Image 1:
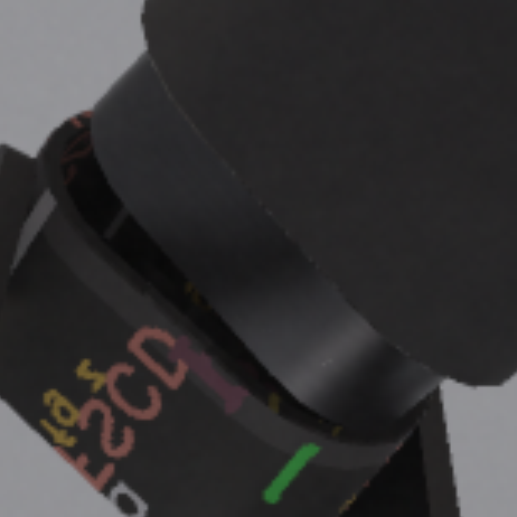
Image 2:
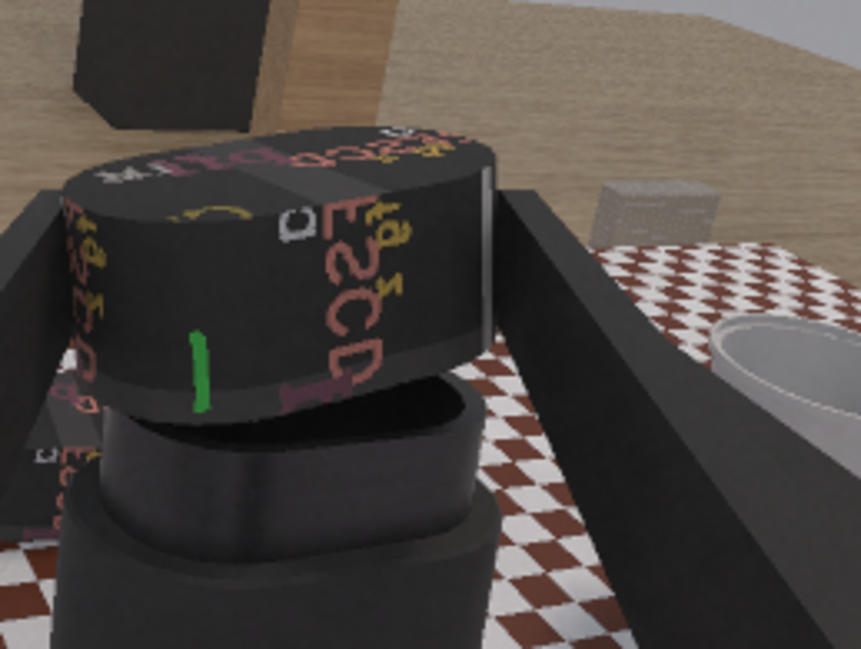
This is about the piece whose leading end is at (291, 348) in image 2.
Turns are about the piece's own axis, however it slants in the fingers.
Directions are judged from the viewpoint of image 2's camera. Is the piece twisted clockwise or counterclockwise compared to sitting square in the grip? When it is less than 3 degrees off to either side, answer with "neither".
counterclockwise
